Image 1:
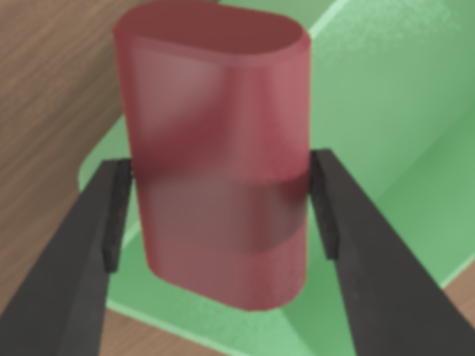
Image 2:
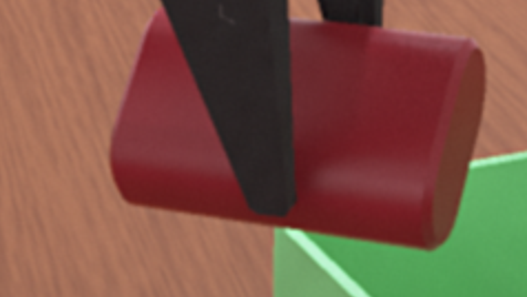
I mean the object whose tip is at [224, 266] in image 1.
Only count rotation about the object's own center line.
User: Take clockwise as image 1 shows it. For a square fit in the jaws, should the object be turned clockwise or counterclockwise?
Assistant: counterclockwise

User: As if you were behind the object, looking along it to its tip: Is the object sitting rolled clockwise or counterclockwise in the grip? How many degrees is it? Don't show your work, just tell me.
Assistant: clockwise, 31°

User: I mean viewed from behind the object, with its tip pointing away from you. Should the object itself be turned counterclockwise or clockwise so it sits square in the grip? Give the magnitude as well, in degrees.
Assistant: counterclockwise, 31°

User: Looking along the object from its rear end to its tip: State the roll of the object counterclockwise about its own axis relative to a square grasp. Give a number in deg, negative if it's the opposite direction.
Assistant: -31
